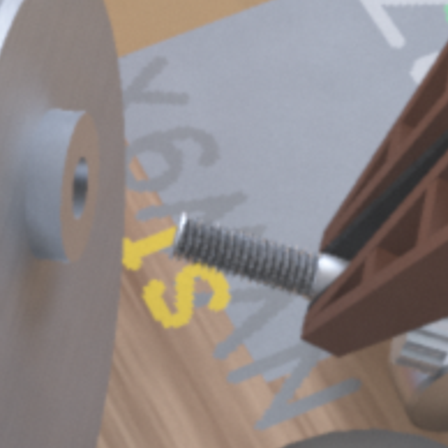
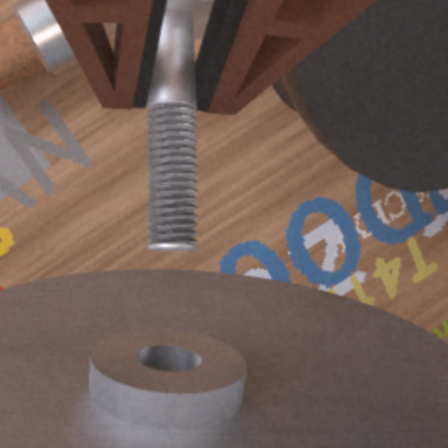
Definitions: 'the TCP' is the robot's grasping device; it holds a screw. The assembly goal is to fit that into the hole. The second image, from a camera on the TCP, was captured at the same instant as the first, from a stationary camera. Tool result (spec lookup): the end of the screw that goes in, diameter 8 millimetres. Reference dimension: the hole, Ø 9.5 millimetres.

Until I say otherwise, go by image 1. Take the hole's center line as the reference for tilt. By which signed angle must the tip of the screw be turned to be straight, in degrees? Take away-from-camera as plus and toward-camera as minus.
+14.4°

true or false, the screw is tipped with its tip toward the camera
true

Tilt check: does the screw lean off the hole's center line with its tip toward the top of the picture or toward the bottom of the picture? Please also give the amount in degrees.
up, 11.0 degrees

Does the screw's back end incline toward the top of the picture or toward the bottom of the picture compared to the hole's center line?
down

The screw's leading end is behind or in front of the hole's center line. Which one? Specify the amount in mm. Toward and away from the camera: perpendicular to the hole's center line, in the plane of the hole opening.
behind, 6 mm

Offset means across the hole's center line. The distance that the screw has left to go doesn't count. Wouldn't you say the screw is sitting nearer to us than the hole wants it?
No
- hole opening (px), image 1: (80, 187)
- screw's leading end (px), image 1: (175, 235)
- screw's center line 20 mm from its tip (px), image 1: (299, 272)
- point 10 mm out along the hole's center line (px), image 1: (144, 193)
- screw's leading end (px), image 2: (173, 249)
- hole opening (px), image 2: (168, 357)
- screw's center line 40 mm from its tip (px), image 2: (168, 9)
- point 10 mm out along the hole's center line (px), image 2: (173, 292)
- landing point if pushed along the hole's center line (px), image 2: (167, 336)
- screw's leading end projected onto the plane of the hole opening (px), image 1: (85, 227)
